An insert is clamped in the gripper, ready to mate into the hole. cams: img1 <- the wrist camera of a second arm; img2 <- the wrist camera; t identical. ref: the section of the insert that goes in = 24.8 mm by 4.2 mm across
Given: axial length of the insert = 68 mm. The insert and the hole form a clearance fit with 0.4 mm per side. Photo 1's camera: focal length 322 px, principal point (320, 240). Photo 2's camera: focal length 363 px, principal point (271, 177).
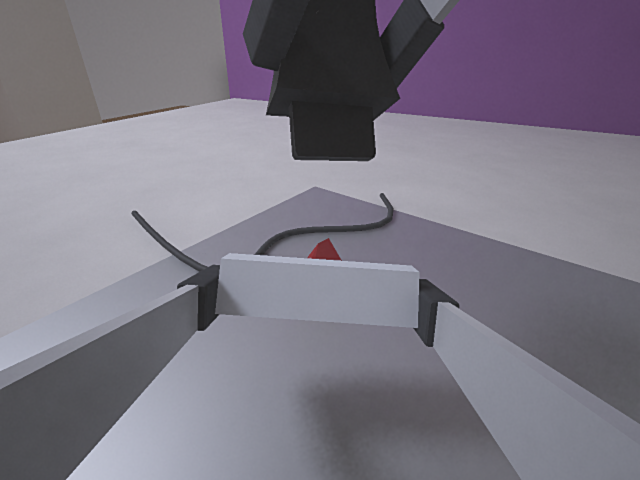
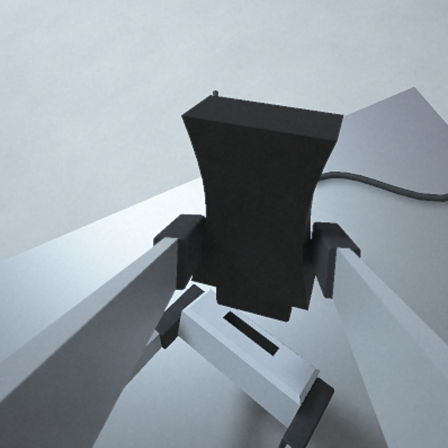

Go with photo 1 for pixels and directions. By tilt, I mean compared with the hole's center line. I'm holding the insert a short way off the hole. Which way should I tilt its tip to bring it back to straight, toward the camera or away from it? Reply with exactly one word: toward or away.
toward
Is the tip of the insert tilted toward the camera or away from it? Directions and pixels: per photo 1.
away
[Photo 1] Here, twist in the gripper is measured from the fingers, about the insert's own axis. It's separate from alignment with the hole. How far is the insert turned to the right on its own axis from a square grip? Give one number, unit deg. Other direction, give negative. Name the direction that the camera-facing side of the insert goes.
-14
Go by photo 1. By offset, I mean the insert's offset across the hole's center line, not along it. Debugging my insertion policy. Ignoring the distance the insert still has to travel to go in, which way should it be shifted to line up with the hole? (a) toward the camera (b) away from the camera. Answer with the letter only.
b
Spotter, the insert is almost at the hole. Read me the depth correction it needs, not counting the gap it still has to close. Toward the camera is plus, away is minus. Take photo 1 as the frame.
-13.6 mm
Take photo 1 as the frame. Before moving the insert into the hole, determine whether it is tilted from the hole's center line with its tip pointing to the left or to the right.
right
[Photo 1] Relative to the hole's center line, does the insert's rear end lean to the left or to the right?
left
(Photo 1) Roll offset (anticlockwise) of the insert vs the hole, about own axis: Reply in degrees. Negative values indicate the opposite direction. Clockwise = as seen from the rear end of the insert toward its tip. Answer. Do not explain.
18
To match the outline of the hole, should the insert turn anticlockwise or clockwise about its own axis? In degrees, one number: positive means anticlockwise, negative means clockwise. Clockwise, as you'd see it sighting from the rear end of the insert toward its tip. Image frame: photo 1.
-18
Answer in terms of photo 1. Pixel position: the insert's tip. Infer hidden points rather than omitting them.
(335, 158)
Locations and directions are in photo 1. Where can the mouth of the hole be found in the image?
(317, 260)
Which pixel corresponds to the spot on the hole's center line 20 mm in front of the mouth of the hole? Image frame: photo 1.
(321, 200)
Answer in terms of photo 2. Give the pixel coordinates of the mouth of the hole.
(250, 332)
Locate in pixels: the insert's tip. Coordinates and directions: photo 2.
(253, 308)
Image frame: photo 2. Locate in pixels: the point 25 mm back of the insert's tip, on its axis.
(257, 251)
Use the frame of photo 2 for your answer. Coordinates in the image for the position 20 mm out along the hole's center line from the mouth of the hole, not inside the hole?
(261, 298)
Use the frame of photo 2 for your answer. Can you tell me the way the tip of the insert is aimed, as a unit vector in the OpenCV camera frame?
[-0.07, 0.87, 0.50]
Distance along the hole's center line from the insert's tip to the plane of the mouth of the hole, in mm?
29.3 mm
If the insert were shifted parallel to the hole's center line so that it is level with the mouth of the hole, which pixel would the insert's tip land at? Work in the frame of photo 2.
(236, 361)
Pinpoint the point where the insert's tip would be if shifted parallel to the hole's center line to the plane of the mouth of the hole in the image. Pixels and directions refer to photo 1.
(328, 258)
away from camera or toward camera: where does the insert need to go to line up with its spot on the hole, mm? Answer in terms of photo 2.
away from camera, 14.0 mm
